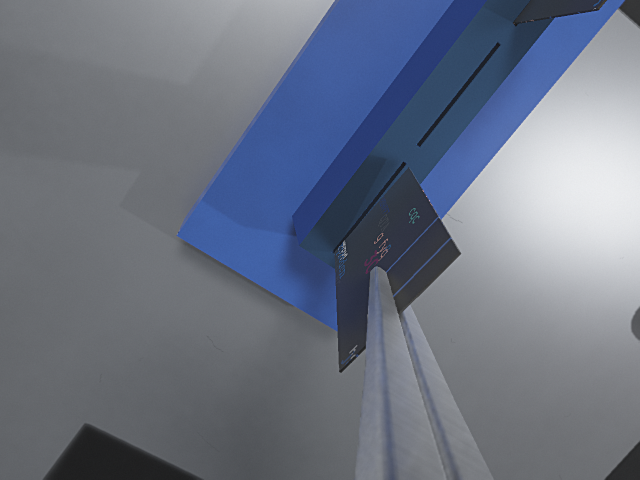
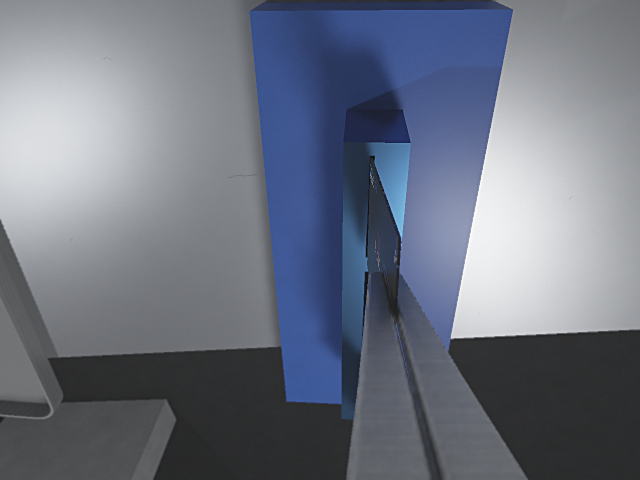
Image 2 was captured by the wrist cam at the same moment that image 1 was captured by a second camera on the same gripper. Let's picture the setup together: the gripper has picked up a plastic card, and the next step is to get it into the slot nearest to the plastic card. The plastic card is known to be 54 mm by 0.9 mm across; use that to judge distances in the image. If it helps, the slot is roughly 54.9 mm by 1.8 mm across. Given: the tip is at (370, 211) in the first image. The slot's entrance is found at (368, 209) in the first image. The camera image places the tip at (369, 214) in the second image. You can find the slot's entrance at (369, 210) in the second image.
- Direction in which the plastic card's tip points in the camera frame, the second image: [0.00, -0.42, 0.91]
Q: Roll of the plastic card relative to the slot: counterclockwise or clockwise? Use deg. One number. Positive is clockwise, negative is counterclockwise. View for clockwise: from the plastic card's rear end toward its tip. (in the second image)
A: 0
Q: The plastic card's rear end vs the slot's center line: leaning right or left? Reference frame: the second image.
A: Right
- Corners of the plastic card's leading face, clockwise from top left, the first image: (406, 169), (408, 170), (337, 250), (336, 249)
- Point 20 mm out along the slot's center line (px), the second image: (370, 232)
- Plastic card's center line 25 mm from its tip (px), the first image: (376, 233)
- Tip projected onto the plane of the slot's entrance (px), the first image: (368, 209)
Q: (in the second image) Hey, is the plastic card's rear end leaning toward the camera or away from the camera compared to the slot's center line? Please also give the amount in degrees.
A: Toward, 8 degrees
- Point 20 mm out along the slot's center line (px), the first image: (379, 222)
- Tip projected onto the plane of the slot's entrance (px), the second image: (369, 210)
